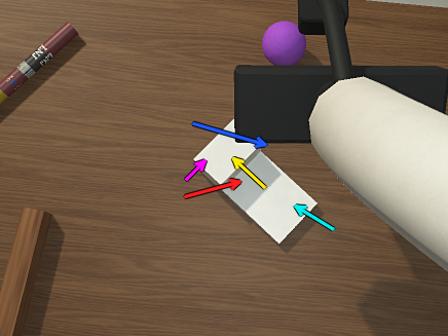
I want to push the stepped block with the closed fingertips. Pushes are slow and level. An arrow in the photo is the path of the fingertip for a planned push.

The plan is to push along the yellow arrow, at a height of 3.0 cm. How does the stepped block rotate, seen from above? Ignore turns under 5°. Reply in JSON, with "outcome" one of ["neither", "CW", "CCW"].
{"outcome": "neither"}
